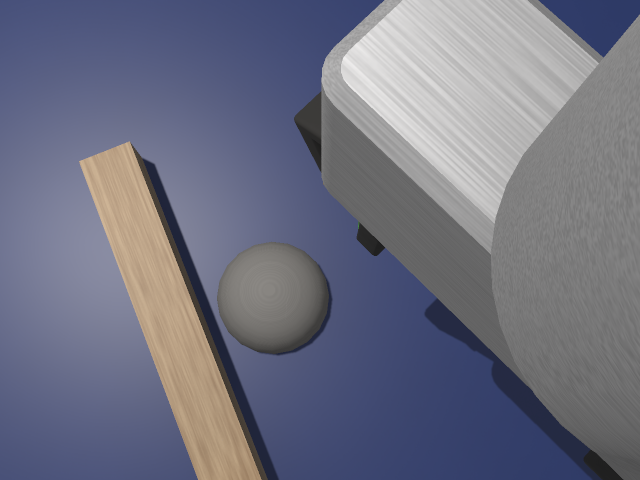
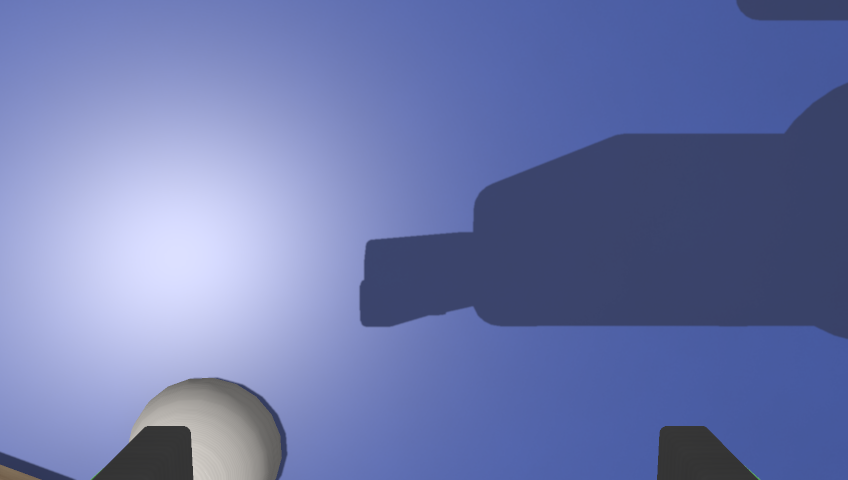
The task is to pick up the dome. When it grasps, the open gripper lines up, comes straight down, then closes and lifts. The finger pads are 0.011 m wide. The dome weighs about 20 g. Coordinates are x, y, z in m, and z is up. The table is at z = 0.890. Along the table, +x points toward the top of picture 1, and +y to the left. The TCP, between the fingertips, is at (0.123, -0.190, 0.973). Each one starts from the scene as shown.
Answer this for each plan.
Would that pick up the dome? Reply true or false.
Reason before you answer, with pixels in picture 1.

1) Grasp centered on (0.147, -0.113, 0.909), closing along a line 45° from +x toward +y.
Open fingertips: (197, 217) and (353, 375)
Their height above the table: 0.019 m
Way in: clear.
The fingers overlap it by 0.006 m from their tips.
They meet a corner or a slope.
That's too steep for friction to hold.
Answer: false

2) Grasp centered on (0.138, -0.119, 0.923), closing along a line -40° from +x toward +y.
Open fingertips: (210, 406) and (361, 225)
Their height above the table: 0.033 m
Way in: clear.
Between the pads: nothing. They close 0.009 m short of it.
Answer: false
